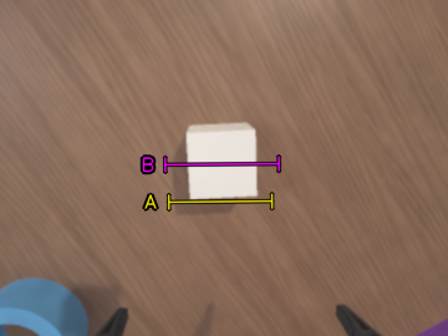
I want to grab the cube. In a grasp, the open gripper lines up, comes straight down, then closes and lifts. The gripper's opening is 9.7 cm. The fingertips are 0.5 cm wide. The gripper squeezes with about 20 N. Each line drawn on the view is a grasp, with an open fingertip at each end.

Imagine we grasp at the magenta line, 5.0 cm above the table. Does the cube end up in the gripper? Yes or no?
Yes
